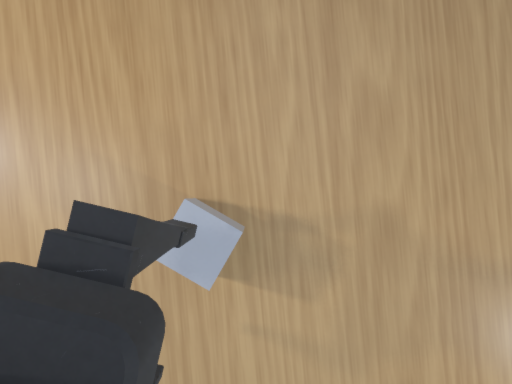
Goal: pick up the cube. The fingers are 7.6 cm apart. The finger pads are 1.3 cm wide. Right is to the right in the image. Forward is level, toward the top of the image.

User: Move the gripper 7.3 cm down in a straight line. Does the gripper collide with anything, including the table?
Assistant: Yes
